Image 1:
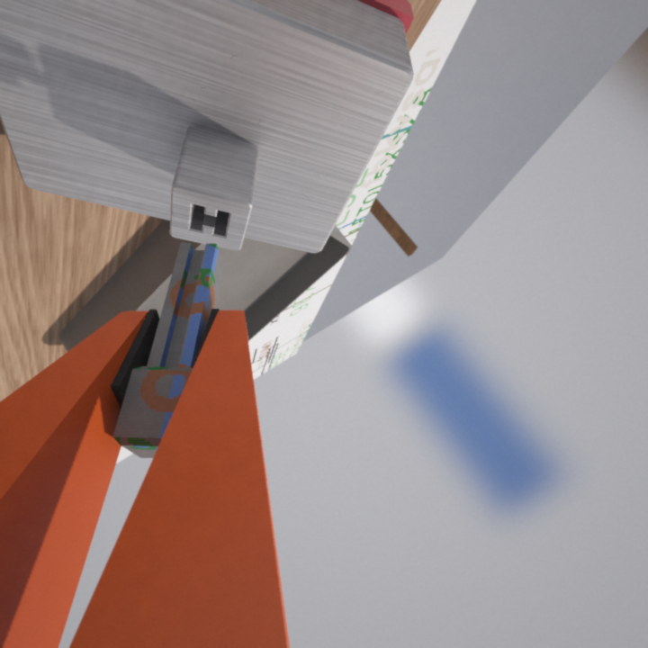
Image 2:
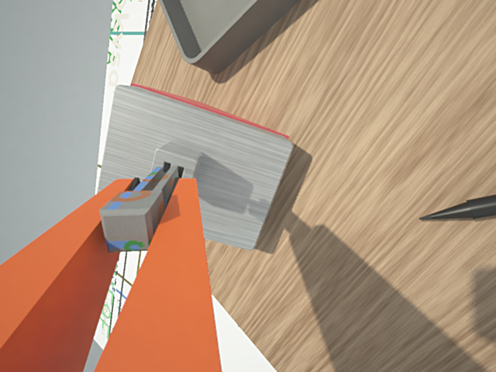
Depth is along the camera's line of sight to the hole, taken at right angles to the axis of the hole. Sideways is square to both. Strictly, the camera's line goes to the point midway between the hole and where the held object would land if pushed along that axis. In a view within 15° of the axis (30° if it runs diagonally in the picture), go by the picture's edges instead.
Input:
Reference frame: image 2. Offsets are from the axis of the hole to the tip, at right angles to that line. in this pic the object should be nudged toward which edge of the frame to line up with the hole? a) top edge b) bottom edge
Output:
b

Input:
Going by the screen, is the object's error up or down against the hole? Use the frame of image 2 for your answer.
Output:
The error is up on the screen.

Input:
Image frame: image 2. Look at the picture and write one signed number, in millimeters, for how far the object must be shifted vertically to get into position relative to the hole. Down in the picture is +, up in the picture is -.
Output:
+1.5 mm

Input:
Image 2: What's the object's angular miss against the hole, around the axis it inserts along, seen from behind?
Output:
19 degrees counterclockwise

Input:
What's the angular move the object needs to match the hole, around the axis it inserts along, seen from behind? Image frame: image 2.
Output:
19 degrees clockwise

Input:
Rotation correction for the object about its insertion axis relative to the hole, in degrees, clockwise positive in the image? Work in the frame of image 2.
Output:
+19
